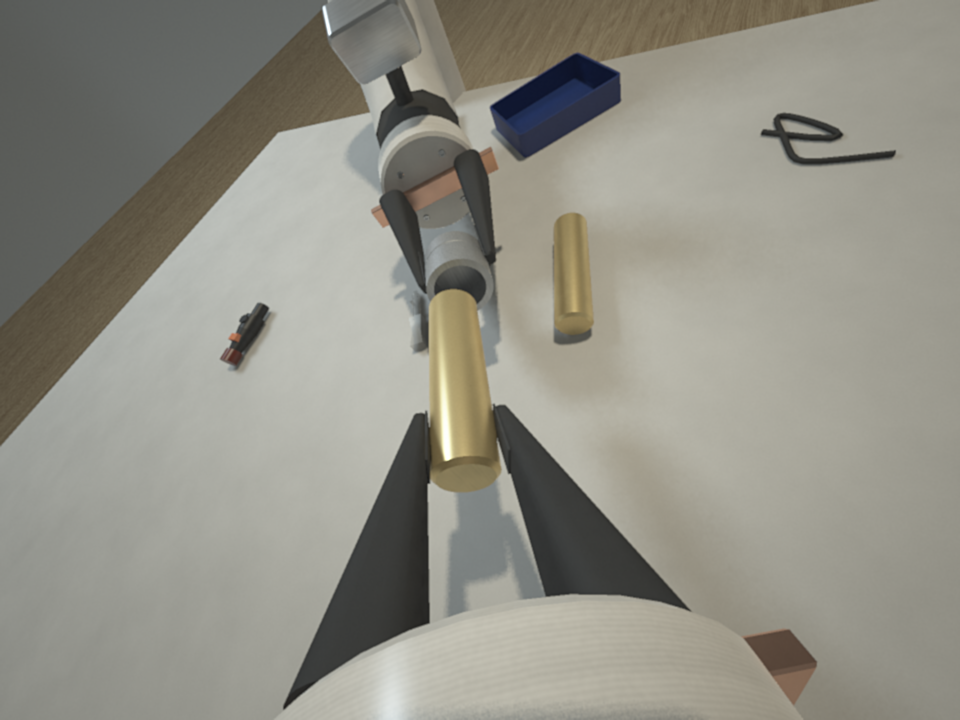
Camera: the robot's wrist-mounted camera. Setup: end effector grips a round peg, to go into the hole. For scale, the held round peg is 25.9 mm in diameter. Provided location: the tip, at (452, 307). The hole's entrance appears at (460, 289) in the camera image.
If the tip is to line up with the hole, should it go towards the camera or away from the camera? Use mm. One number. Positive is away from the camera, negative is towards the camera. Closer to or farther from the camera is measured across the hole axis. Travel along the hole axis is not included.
+4.8
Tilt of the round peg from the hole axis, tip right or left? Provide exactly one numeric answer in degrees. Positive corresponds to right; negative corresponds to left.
+2
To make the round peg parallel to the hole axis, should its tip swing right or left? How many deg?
left, 2°
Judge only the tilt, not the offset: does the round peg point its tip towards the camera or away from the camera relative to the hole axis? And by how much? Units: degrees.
towards, 1°
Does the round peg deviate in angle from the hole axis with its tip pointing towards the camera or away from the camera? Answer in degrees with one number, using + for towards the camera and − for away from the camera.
+1
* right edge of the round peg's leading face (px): (472, 304)
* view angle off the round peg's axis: 38°
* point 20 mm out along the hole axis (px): (464, 309)
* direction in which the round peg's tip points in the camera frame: [-0.10, -0.72, 0.69]
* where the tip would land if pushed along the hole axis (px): (449, 283)
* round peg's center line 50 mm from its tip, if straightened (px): (462, 374)
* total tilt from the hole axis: 3°
